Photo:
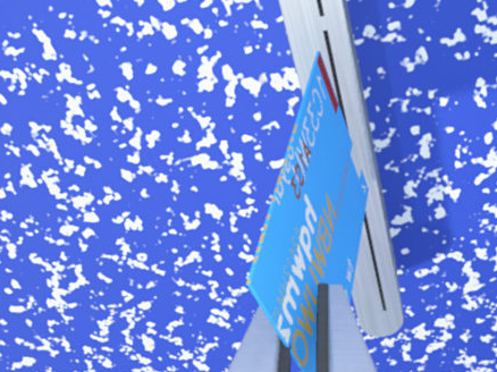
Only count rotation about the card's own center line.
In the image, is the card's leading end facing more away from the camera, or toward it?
away
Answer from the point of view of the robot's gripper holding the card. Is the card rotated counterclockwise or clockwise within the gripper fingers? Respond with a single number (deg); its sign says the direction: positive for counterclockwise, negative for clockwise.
21
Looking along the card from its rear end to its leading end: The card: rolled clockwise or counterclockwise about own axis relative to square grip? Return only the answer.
counterclockwise
